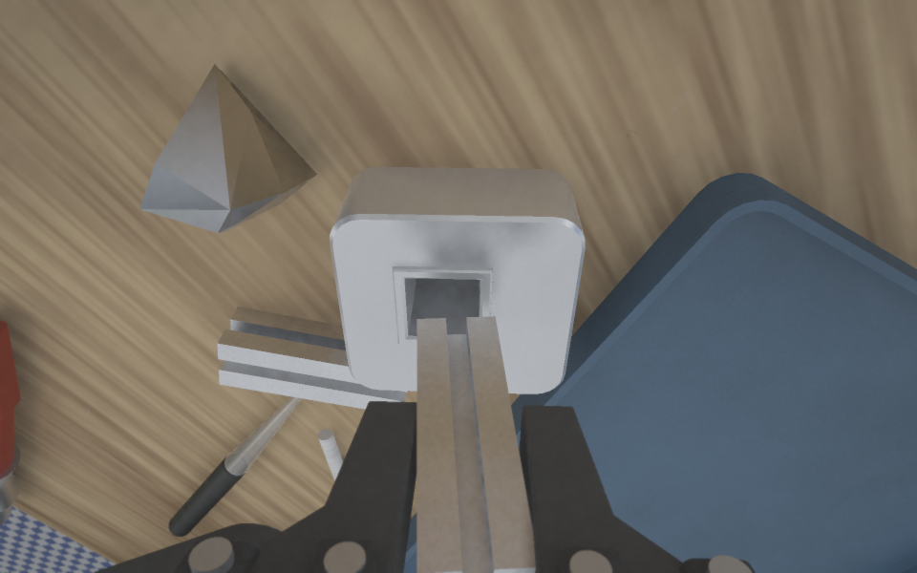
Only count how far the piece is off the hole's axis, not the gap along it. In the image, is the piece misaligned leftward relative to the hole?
No
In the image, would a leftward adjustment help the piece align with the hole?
Yes
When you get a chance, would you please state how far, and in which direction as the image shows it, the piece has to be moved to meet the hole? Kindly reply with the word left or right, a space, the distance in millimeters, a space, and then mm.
left 3.3 mm
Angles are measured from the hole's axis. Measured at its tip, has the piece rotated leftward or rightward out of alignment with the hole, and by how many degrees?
Leftward, 5°
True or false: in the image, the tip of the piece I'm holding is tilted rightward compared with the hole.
False
